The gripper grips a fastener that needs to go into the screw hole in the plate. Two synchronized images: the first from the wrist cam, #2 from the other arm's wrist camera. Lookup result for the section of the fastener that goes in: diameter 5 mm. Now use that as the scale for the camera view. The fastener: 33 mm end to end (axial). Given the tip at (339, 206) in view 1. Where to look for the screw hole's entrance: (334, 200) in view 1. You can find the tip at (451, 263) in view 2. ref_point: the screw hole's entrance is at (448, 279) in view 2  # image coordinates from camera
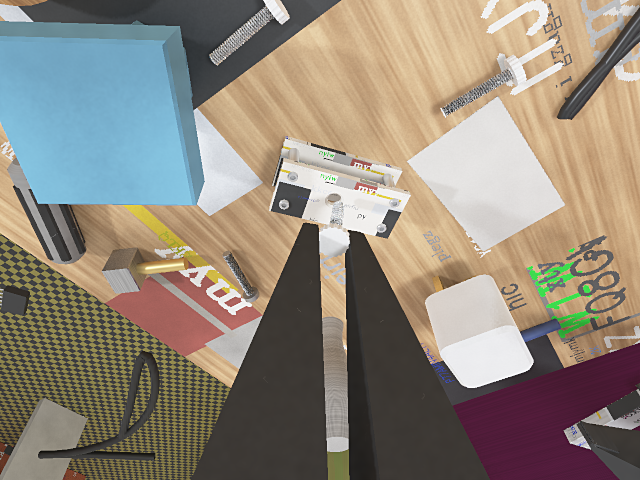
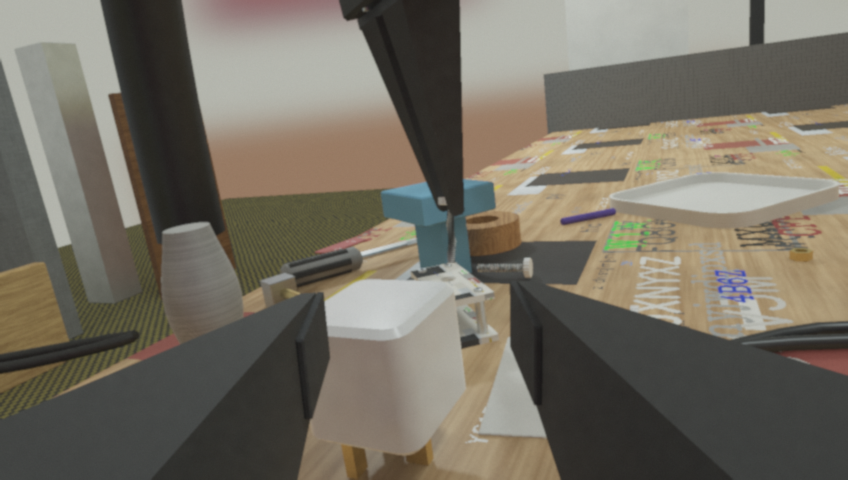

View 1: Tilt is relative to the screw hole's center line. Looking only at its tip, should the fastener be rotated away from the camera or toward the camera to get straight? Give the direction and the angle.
Toward the camera, 12.5°
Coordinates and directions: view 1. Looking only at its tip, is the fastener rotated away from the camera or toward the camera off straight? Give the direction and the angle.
Away from the camera, 12.5°
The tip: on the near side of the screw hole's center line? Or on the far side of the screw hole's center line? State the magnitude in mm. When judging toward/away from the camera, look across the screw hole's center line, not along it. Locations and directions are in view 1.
near side, 2.3 mm
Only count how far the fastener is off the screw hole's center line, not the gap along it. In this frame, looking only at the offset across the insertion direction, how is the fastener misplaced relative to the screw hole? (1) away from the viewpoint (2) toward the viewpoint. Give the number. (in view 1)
2
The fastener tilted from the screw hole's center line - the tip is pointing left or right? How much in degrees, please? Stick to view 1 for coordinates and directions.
right, 6.3°
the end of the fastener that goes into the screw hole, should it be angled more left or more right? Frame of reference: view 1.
left
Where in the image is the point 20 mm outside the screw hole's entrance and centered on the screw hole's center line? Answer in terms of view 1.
(337, 228)
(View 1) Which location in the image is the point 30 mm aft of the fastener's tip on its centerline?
(333, 238)
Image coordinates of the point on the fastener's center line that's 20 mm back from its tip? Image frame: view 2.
(450, 223)
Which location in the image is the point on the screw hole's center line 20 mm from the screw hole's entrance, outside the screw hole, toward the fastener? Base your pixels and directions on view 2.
(443, 240)
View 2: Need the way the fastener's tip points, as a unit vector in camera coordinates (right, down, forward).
[0.03, 1.00, 0.03]
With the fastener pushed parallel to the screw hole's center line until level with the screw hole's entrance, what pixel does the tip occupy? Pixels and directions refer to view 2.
(453, 278)
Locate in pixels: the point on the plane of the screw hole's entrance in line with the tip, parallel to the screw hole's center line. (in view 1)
(337, 195)
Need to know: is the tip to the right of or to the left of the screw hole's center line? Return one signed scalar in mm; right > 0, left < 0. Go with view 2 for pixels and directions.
+2.9
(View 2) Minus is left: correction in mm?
-2.9 mm
